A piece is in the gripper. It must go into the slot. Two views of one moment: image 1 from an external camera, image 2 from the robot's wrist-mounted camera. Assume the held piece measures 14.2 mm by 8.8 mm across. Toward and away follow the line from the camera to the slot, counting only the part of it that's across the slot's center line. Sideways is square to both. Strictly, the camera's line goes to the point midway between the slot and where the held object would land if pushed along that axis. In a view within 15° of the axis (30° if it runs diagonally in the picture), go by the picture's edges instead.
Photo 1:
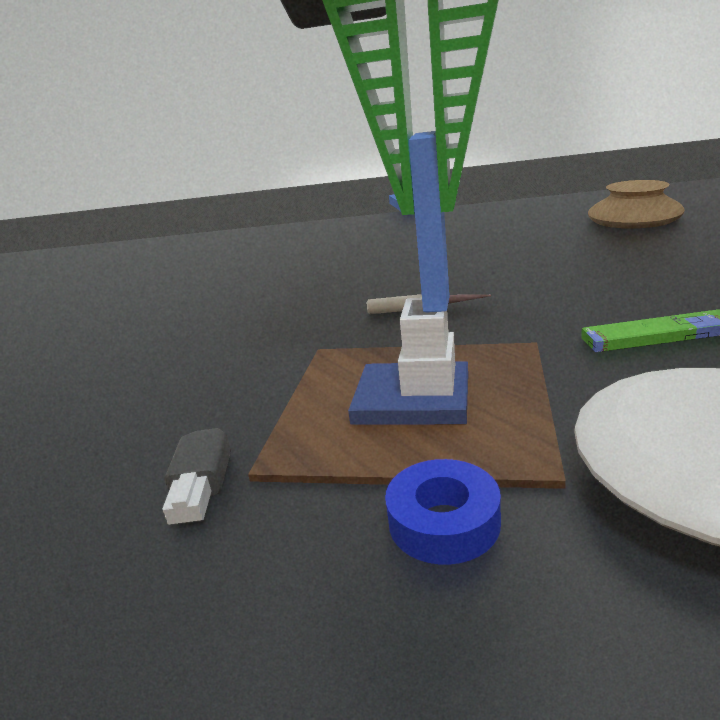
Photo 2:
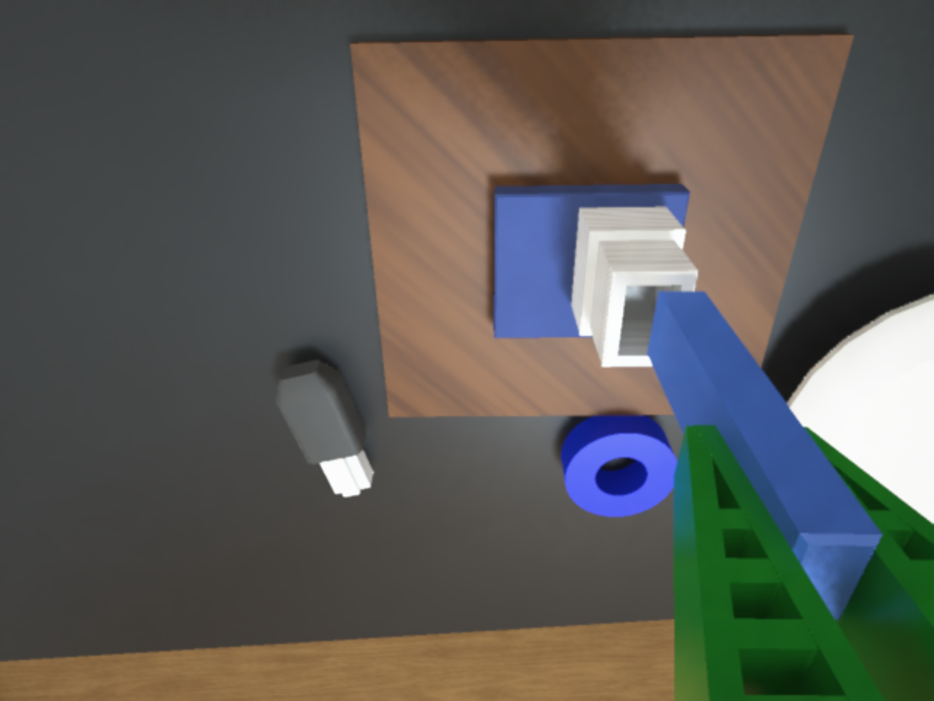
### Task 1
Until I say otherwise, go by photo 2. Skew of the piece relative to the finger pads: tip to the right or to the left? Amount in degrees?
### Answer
right, 0.6°
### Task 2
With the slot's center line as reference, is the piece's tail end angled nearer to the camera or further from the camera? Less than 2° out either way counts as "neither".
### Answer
neither
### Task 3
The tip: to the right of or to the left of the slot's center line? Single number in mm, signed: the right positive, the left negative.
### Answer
4.3
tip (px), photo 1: (436,305)
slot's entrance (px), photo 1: (423,307)
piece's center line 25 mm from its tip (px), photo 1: (432,241)
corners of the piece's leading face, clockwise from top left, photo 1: (429,300), (447,299), (444,311), (425,312)
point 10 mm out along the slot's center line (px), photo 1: (421,282)
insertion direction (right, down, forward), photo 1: [0.12, 0.89, 0.44]
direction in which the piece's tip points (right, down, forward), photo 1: [0.13, 0.89, 0.43]
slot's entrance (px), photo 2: (648,321)
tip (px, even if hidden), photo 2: (673,321)
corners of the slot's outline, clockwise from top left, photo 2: (626,285), (682,285), (669,355), (616,356)
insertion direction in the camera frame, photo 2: [0.01, -0.52, 0.85]
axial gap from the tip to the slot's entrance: 0.2 mm
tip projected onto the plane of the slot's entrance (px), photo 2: (673,321)
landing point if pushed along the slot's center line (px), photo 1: (436,306)
